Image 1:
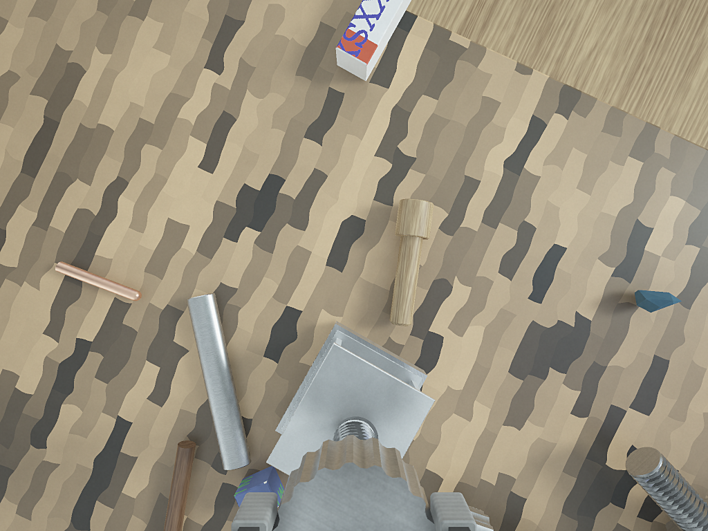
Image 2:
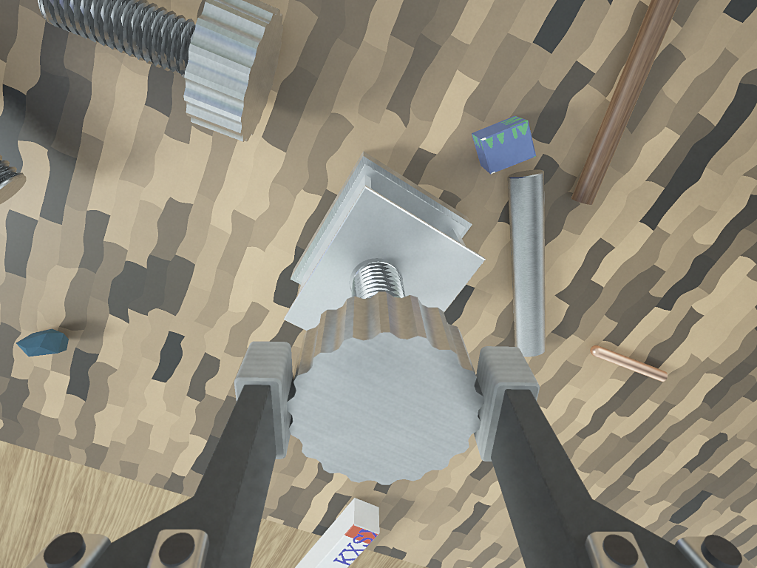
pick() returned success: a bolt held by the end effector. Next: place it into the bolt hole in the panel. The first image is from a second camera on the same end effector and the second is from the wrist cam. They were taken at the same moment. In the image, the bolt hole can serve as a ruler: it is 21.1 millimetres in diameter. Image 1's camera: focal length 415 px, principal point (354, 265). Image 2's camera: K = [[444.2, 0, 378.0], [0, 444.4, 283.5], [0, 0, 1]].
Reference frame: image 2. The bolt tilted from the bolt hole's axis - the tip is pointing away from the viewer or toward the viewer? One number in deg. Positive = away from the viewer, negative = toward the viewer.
0
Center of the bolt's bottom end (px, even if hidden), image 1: (354, 439)
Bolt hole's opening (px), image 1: (355, 439)
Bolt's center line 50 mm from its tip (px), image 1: (354, 500)
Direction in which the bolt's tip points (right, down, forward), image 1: [0.00, 0.00, 1.00]
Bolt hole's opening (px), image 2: (376, 283)
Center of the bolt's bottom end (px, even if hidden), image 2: (377, 283)
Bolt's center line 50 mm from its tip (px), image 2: (382, 359)
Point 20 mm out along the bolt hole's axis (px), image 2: (377, 308)
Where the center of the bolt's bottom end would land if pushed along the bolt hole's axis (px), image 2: (377, 282)
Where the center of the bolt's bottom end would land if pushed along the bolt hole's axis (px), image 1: (354, 439)
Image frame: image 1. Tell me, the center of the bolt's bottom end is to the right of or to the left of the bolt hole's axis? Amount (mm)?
Left, 0.5 mm
